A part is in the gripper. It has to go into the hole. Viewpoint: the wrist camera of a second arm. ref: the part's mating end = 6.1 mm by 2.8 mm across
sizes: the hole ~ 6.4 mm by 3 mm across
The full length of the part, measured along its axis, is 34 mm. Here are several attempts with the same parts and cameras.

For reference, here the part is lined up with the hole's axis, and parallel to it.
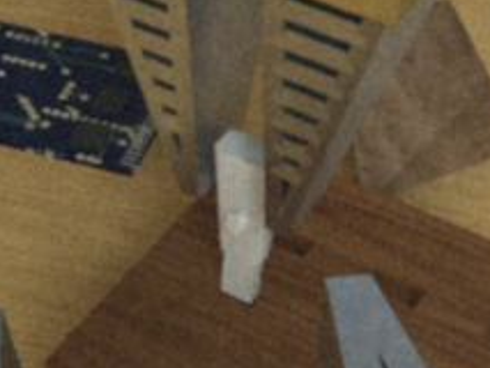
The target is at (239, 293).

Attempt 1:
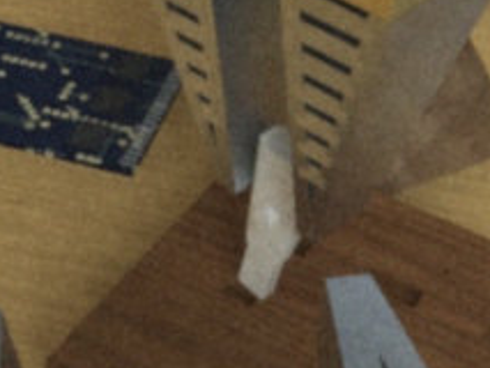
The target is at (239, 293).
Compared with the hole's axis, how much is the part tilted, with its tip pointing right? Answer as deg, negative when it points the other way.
-7

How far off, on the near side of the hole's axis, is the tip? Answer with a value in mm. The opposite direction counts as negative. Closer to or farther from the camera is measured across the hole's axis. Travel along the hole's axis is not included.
2

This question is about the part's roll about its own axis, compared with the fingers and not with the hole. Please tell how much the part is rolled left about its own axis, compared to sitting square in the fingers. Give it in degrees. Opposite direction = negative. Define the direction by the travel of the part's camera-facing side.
0

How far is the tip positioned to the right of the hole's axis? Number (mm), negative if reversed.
3

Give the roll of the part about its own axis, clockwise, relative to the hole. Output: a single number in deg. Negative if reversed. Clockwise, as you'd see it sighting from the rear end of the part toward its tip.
12
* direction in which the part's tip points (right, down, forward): [-0.15, 0.65, 0.74]

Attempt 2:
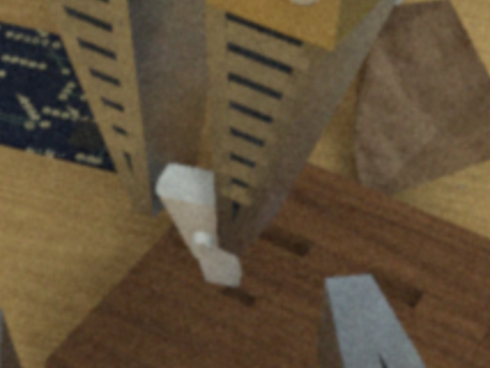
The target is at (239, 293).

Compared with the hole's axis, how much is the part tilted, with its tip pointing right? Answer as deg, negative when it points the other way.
9

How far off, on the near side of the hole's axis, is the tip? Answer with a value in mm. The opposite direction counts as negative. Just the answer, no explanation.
-3

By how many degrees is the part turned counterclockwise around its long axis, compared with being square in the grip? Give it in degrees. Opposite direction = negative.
14

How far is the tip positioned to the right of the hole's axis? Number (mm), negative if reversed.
-3

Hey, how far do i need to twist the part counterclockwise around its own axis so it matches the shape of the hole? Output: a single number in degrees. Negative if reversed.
-14
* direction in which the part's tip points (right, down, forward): [0.16, 0.46, 0.87]

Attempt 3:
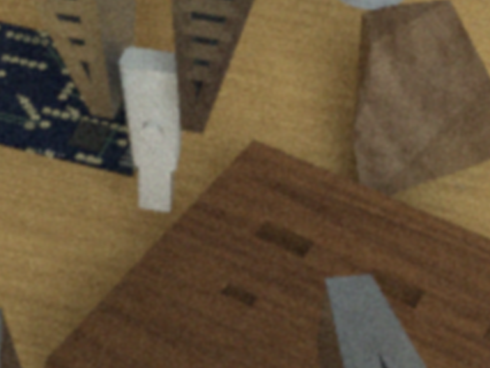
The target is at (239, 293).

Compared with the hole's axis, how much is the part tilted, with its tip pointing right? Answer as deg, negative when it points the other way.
1

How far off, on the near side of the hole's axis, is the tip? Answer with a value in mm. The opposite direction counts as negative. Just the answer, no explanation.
-20

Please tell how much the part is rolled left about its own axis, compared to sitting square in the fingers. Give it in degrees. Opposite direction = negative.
-3

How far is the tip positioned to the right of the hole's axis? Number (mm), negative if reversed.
-17

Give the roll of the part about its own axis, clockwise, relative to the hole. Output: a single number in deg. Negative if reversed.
-20
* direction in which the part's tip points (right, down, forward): [-0.01, 0.73, 0.69]

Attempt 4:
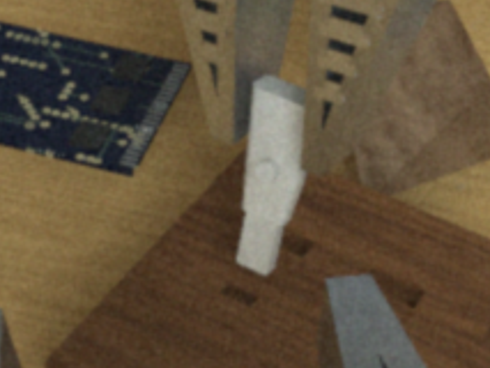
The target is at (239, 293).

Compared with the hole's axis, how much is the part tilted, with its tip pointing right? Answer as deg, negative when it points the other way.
-5

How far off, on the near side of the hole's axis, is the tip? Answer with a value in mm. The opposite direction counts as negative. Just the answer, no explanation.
2

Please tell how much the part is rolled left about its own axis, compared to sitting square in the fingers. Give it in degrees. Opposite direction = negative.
1

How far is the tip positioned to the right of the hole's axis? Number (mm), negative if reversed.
2

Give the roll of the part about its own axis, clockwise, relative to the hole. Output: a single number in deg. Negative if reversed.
1
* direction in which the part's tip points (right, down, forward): [-0.14, 0.83, 0.54]

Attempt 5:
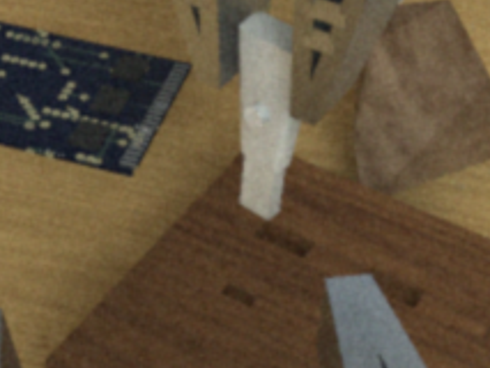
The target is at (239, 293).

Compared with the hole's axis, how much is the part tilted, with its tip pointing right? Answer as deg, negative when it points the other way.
0

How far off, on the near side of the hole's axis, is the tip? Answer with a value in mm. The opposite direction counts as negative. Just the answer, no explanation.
2

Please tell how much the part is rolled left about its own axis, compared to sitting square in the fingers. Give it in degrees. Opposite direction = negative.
11

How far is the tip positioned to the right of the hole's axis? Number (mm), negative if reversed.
2

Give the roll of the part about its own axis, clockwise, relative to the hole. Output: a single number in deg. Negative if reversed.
11
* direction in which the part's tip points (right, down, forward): [-0.04, 0.75, 0.66]

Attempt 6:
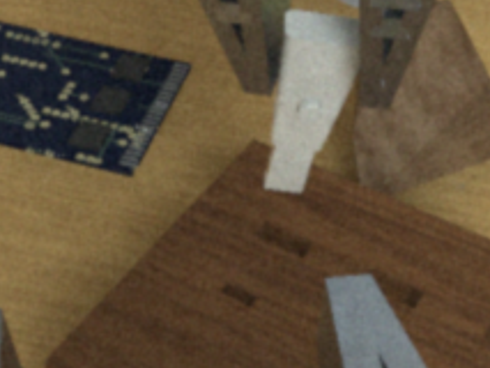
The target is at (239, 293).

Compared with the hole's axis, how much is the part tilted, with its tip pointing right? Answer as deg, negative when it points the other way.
-6

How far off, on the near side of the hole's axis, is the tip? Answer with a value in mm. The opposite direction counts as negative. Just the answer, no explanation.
2

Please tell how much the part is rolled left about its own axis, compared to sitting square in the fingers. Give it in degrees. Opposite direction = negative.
-13

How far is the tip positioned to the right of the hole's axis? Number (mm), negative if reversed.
5

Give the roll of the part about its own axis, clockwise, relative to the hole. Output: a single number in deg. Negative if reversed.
-29
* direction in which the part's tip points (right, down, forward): [-0.13, 0.62, 0.78]

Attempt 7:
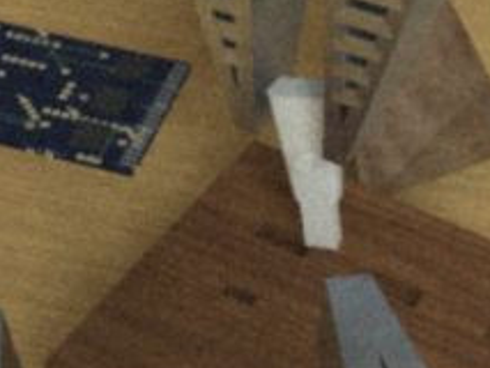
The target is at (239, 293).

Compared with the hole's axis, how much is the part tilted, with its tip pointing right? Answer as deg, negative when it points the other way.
13

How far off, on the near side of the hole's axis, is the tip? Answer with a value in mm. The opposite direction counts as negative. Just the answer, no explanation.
-14

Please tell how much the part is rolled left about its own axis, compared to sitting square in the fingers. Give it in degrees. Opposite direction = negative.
-8

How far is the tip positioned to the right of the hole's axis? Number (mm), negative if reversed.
14

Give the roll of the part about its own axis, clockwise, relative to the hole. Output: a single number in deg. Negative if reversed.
-8
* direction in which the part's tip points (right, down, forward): [0.17, 0.79, 0.59]
